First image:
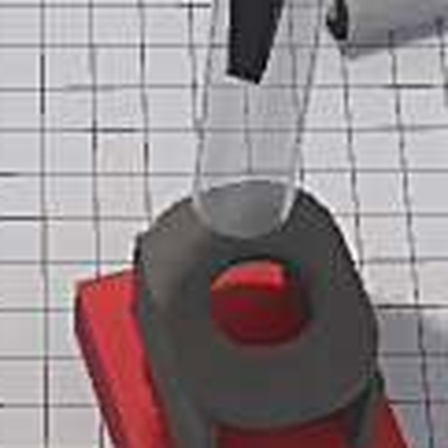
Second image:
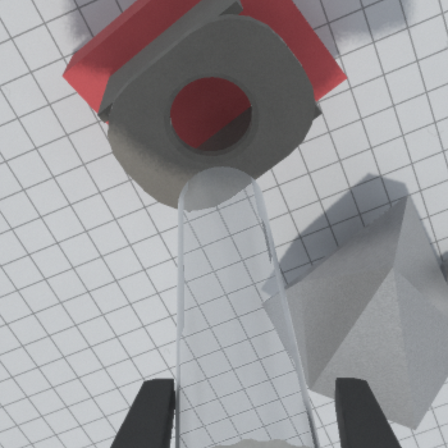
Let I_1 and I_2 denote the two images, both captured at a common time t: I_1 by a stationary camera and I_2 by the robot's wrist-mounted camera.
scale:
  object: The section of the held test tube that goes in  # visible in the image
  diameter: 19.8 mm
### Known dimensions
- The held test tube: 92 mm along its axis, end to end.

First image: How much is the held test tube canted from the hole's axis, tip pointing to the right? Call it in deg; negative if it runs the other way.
0

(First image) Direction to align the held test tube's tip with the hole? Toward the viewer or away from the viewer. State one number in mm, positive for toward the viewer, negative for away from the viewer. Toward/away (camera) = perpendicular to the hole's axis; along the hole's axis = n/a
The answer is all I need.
0.8
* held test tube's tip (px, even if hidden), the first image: (241, 197)
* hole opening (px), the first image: (261, 296)
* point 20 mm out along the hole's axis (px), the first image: (269, 249)
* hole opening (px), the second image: (211, 119)
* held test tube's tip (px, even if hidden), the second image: (221, 204)
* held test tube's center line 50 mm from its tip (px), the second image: (235, 337)
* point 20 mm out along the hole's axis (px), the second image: (214, 147)
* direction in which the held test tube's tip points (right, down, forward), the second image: [-0.07, -0.48, 0.87]
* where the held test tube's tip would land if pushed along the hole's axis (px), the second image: (214, 144)
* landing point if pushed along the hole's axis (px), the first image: (228, 288)
